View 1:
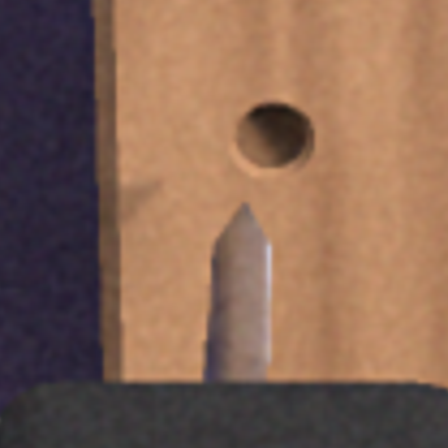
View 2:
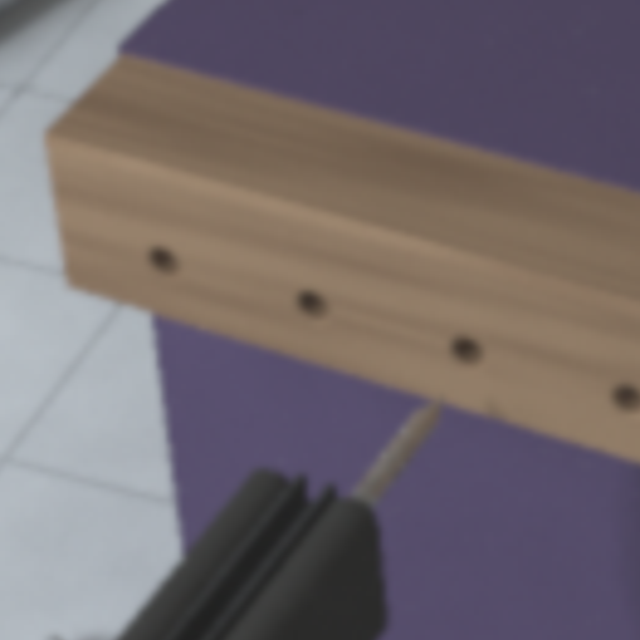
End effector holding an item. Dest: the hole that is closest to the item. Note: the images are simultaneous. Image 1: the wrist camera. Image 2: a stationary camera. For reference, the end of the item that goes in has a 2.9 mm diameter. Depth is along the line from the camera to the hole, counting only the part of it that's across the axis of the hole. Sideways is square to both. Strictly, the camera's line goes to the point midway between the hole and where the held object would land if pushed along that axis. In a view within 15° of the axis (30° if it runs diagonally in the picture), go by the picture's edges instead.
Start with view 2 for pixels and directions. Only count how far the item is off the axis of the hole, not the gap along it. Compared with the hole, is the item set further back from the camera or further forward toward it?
Further back
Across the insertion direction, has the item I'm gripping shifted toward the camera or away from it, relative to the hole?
It has shifted away from the camera.
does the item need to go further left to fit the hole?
yes
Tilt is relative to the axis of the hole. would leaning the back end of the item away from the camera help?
no
